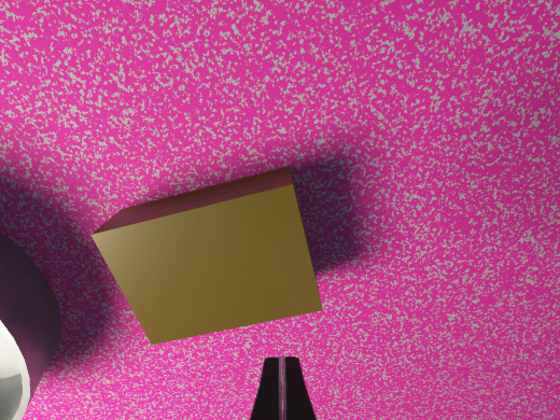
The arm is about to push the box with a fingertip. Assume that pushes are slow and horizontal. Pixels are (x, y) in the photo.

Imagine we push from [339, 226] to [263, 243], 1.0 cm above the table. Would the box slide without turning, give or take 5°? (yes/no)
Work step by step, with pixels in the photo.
In the photo, it goes mostly left.
The center of mass is at [218, 258]. Projected to the push's height, it's at [220, 252].
The push's line passes through the center of mass.
Pushing left, through the center of mass, slides it with almost no turn.
Answer: yes
